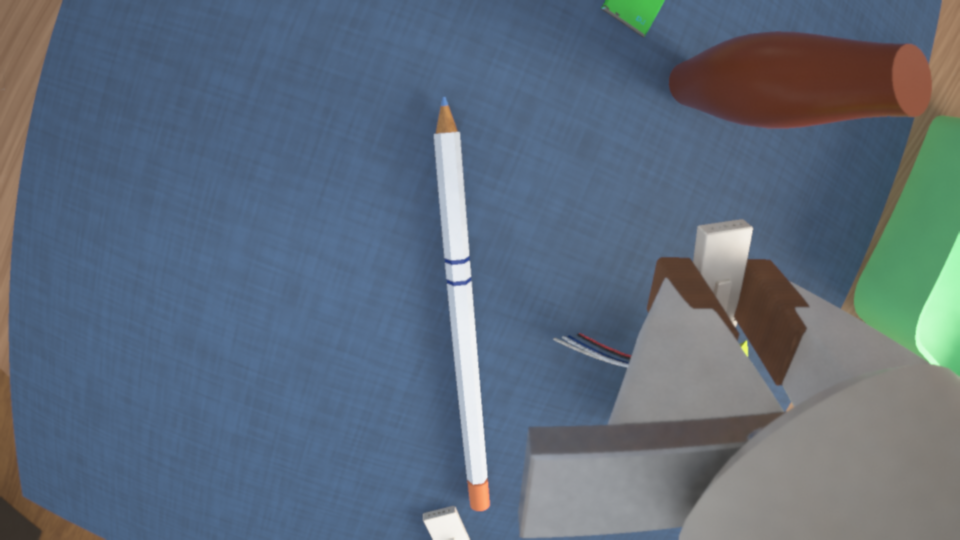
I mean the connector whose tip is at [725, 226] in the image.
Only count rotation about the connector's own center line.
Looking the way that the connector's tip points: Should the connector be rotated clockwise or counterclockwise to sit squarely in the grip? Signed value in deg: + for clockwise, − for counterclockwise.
-8.3

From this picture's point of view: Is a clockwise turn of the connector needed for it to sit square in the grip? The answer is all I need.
Yes
